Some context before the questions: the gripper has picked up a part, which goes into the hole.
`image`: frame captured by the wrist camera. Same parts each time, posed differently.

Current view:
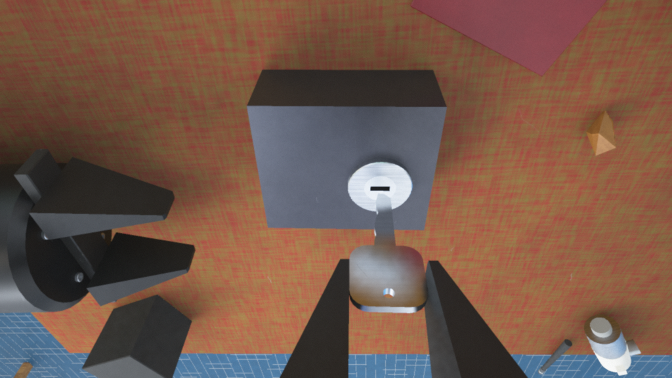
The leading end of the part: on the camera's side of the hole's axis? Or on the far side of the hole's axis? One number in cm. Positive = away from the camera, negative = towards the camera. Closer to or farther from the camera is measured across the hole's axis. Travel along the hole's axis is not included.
0.0

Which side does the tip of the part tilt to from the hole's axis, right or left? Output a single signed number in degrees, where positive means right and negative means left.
0.0

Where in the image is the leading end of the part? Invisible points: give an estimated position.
(380, 195)

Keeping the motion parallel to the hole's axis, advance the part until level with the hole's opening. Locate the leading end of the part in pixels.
(380, 188)

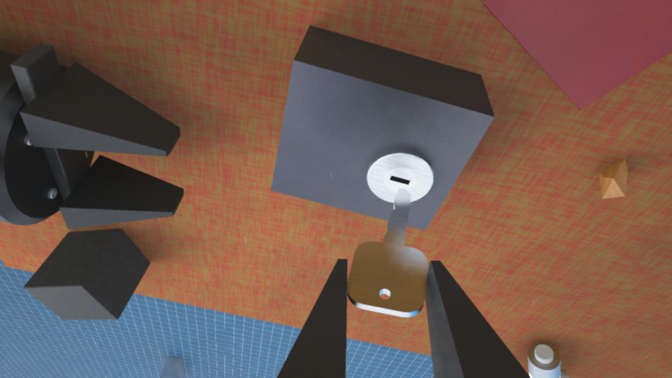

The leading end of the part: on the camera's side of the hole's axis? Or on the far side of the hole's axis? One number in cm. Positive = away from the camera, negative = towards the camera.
0.2

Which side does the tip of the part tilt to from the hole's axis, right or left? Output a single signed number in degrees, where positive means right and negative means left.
6.5

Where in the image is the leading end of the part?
(402, 190)

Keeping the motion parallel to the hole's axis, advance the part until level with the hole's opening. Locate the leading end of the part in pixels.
(402, 183)

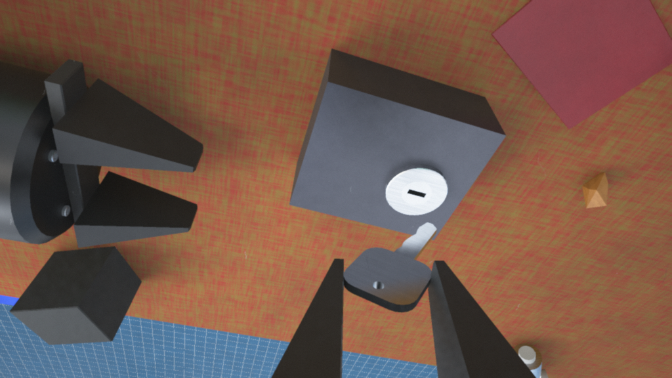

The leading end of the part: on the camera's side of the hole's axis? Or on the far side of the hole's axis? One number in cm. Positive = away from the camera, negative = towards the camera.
0.5

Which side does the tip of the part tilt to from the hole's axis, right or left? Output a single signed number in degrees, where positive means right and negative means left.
23.9

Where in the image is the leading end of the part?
(429, 225)

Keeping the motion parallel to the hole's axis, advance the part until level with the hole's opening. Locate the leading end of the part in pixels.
(424, 199)

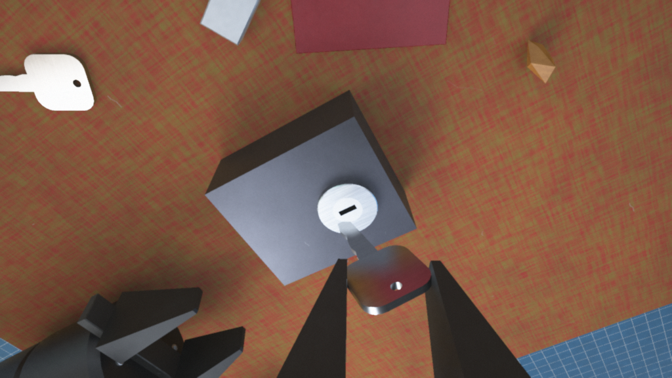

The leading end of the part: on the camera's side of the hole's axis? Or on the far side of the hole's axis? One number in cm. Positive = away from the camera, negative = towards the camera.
0.0

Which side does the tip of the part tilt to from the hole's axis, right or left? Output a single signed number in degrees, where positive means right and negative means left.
-19.9

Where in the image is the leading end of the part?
(340, 224)

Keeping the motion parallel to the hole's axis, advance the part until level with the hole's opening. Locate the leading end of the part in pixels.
(339, 210)

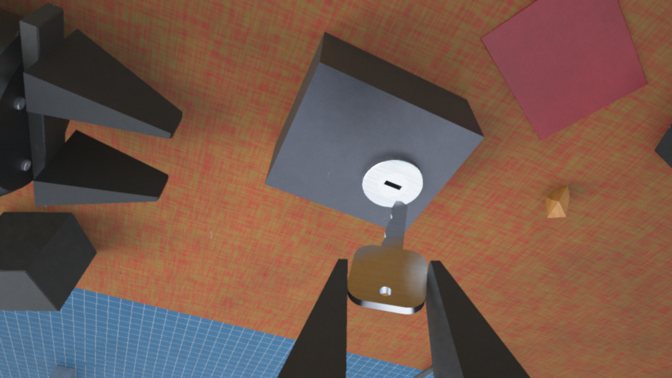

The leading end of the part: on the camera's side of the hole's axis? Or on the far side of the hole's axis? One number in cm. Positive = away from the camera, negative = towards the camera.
-0.2

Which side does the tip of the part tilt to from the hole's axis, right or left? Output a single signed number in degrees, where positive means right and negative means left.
9.2

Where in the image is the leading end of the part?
(398, 202)

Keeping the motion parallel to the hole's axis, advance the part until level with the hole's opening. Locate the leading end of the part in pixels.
(395, 181)
